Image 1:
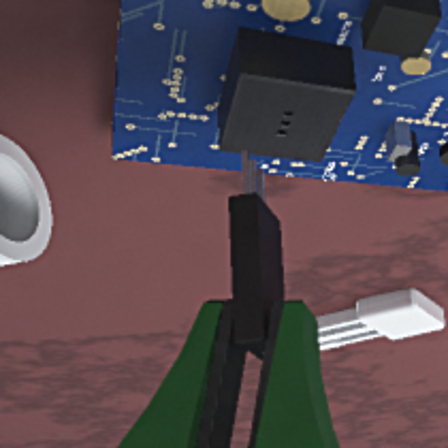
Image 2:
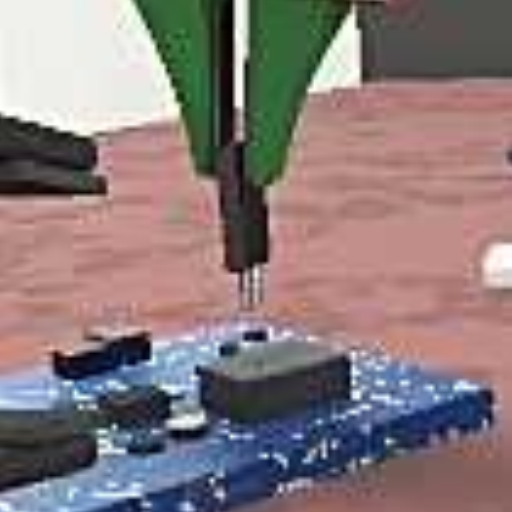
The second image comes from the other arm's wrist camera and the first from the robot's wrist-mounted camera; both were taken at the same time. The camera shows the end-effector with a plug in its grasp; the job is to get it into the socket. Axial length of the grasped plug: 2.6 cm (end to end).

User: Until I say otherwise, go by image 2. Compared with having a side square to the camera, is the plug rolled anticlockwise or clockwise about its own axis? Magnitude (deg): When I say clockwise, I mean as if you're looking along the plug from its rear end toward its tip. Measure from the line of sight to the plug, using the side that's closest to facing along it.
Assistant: Hard to tell from this view: somewhere between 79° clockwise and 19° clockwise. A closer look or another angle would help.
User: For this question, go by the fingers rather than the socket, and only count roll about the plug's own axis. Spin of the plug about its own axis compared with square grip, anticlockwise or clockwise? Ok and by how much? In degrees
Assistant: 1° clockwise
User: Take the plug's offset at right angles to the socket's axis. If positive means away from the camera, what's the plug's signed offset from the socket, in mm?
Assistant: -8 mm
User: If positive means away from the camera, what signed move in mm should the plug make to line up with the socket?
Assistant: +8 mm
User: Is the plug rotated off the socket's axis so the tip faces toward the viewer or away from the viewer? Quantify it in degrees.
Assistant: 0°
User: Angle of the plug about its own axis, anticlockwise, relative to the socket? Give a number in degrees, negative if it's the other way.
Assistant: 29
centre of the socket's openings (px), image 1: [285, 124]
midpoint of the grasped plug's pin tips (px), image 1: [252, 161]
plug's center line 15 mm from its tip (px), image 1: [258, 266]
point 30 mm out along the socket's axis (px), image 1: [297, 317]
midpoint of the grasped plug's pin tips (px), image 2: [252, 309]
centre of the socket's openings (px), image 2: [271, 358]
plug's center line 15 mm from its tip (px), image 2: [244, 214]
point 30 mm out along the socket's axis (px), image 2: [256, 177]
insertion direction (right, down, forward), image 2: [0.07, 0.97, 0.23]
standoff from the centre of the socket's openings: 10 mm
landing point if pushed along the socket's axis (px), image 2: [258, 373]
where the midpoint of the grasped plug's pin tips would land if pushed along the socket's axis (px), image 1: [249, 93]
